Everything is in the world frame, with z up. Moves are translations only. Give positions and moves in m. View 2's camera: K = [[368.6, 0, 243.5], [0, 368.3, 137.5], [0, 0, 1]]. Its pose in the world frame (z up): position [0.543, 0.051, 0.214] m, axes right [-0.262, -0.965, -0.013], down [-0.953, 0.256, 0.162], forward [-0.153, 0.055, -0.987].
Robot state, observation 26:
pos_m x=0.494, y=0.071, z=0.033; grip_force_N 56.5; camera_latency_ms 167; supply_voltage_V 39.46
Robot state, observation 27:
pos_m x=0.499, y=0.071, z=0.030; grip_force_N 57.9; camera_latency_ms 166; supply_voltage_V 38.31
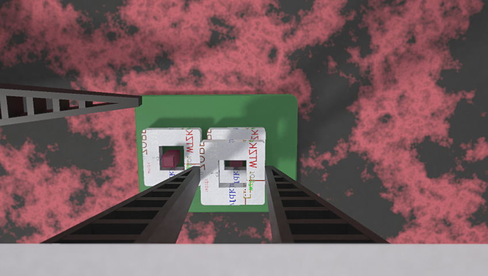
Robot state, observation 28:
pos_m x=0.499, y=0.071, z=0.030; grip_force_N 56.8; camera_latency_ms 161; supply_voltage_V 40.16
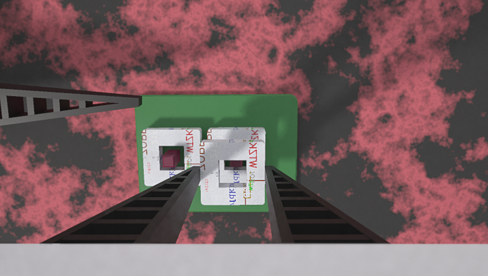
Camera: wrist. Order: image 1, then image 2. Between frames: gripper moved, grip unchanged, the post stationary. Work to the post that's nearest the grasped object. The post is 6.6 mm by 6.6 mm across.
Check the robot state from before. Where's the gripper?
x=0.499, y=0.071, z=0.030
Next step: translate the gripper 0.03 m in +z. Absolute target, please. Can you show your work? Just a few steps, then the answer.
Now at x=0.499, y=0.071, z=0.030
Move by x=0.000, y=0.000, z=0.030
x: 0.499 + 0.000 = 0.499
y: 0.071 + 0.000 = 0.071
z: 0.030 + 0.030 = 0.060
Final answer: x=0.499, y=0.071, z=0.060
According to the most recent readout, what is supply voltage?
40.16 V
